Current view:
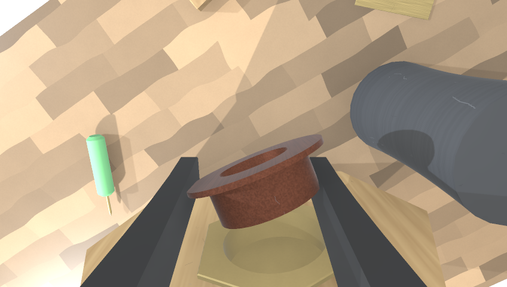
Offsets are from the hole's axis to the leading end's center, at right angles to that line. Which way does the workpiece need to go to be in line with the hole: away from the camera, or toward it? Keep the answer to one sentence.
It needs to go toward the camera.
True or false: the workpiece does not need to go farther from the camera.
True
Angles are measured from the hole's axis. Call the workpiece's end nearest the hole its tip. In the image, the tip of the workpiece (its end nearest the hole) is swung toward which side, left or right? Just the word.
right
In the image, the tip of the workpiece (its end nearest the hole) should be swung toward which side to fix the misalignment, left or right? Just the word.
left
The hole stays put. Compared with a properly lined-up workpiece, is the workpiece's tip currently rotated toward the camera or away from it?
The tip is rotated 12° toward the camera.
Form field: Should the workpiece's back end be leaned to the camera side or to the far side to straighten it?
The back end should be leaned 12° to the camera side.
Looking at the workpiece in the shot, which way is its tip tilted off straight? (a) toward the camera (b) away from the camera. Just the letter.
a
